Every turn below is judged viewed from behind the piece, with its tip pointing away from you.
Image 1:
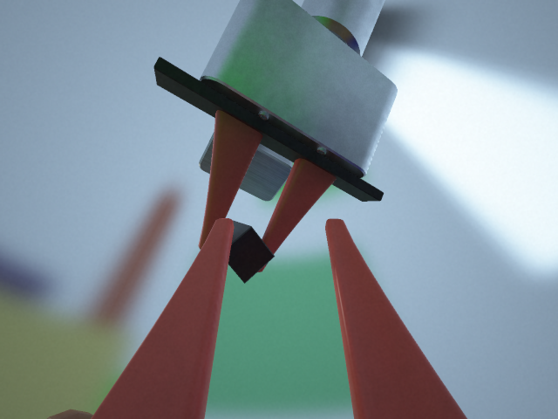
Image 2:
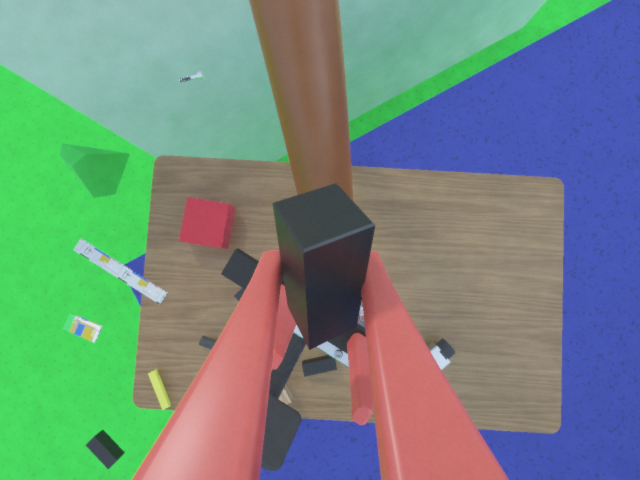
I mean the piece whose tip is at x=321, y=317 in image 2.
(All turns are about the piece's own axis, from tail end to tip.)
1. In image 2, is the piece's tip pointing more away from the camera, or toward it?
away

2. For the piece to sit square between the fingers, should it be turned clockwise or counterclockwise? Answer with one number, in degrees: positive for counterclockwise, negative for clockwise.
-27

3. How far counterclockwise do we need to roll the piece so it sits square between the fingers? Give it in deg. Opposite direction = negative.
-27
